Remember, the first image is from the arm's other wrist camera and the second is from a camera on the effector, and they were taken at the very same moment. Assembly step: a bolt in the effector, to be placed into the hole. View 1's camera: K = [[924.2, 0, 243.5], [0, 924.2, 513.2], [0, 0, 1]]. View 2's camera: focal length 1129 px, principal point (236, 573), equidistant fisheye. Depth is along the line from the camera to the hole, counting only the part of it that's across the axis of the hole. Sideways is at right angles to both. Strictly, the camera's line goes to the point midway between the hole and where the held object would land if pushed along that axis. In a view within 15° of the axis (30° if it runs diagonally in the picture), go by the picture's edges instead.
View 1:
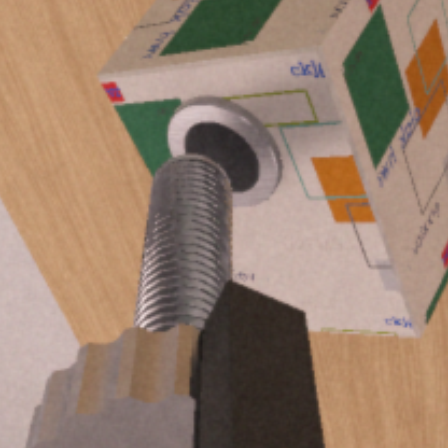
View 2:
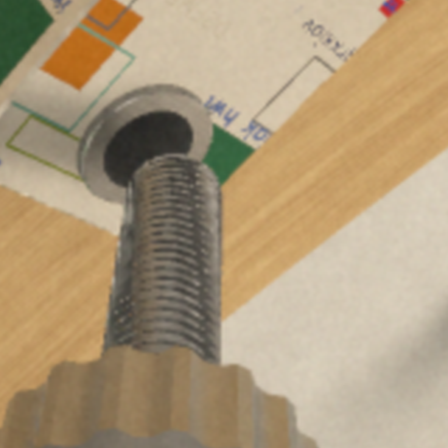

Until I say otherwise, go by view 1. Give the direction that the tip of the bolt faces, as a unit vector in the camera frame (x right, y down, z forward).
[-0.01, -0.71, 0.70]

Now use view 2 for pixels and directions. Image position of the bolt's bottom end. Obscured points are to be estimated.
(174, 194)

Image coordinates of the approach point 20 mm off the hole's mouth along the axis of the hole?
(189, 207)

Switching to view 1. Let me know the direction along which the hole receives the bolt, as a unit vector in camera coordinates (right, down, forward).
[0.43, -0.81, 0.40]

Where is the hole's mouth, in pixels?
(221, 158)

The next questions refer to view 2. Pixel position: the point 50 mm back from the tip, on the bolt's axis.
(163, 324)

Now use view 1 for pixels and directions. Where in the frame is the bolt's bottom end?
(191, 191)

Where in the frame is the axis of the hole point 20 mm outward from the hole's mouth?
(184, 213)

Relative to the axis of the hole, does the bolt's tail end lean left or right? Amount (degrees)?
Right, 13°

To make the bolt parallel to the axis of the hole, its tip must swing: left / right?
Right

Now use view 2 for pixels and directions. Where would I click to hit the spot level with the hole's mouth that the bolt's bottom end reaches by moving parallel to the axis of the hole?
(147, 155)

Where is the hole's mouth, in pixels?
(148, 150)

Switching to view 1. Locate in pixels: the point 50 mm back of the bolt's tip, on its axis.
(184, 306)

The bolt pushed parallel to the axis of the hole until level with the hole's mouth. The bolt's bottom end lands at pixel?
(217, 154)

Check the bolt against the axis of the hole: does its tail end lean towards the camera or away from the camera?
Towards

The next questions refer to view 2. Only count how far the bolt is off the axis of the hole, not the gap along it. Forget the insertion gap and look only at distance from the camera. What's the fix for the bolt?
Move it toward the camera.
